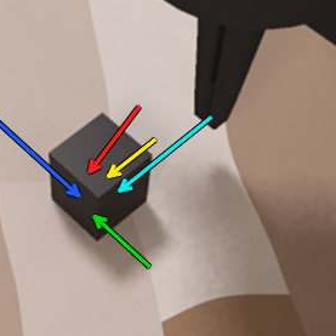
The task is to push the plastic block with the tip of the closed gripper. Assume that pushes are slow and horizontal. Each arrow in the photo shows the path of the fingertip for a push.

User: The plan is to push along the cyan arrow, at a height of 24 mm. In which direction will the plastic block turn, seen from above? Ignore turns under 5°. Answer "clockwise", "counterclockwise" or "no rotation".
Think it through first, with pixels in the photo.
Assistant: The push goes from (210, 117) to (120, 190).
In the photo, it goes mostly left.
The center of mass is at (99, 177). Projected to the push's height, it's at (100, 168).
The push's line passes below the center of mass.
Pushing left, below the center of mass, turns it clockwise.
Answer: clockwise
